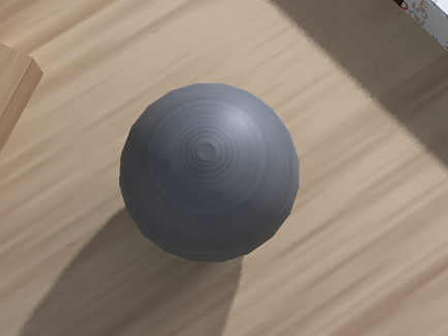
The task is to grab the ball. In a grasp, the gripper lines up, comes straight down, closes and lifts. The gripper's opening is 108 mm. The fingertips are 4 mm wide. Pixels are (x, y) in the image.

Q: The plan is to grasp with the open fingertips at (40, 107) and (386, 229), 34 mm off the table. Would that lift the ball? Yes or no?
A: No
